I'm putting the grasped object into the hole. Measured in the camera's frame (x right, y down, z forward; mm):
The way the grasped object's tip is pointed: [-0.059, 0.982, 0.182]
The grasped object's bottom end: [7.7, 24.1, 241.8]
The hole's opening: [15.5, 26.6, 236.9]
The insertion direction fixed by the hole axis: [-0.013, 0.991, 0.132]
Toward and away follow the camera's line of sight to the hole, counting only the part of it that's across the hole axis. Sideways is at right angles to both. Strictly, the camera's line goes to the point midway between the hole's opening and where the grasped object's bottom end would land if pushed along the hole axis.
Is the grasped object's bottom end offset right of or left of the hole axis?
Left
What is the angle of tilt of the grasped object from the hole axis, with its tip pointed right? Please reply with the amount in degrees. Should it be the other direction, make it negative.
-3
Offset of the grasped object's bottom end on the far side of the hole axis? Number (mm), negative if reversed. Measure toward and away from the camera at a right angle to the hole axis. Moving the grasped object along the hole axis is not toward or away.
4.8
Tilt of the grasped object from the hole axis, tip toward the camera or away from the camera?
Away
